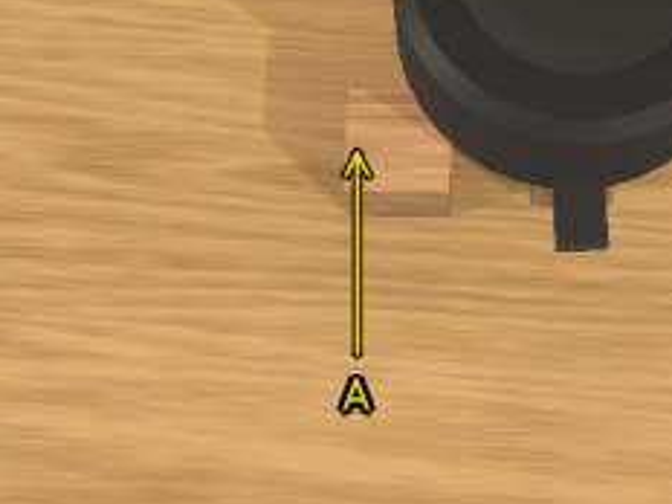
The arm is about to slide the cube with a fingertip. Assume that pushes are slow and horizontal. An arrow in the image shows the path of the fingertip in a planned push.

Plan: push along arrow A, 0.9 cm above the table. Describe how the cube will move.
It slides, and turns clockwise by about 55° (seen from above).
